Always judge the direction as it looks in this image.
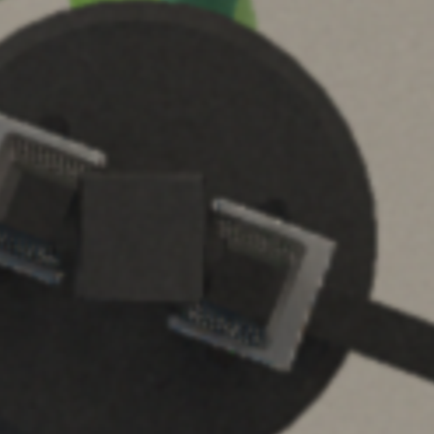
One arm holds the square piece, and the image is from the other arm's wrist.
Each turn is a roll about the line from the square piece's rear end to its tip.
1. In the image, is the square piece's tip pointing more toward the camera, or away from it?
toward
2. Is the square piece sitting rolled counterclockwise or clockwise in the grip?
counterclockwise
